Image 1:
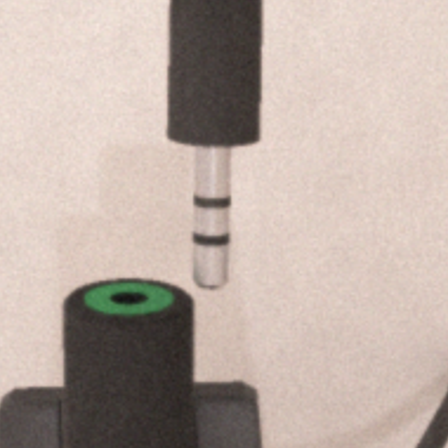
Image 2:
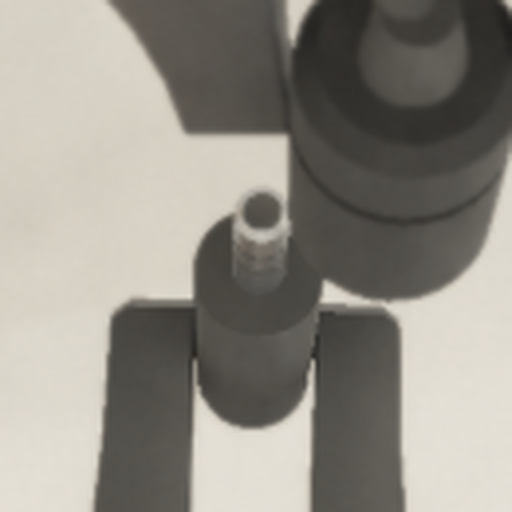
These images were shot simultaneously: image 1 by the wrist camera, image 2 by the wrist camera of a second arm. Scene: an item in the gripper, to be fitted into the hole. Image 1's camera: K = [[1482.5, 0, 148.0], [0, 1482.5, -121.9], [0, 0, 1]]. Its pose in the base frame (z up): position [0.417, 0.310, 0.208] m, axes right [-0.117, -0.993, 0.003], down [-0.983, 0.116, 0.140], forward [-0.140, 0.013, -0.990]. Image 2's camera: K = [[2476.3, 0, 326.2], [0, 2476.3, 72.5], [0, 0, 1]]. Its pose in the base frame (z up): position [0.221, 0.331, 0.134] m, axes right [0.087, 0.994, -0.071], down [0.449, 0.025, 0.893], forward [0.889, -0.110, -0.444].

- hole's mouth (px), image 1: (128, 298)
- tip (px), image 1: (210, 285)
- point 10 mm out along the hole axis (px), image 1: (128, 194)
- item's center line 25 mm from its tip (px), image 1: (215, 21)
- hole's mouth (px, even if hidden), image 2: (389, 204)
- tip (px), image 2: (262, 211)
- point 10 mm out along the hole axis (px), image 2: (382, 254)
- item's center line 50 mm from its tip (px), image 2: (252, 386)
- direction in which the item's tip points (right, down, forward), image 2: [0.04, -0.33, -0.94]
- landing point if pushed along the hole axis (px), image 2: (262, 204)
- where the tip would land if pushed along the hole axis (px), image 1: (210, 300)

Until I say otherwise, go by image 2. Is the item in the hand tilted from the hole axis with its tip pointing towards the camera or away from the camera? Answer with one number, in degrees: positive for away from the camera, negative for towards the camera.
-2

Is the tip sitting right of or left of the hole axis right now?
left

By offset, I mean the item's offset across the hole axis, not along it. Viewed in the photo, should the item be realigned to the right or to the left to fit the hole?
Right

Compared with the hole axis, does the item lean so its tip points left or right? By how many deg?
right, 1°

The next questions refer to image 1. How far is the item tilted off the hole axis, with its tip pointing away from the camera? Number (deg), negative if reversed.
-2
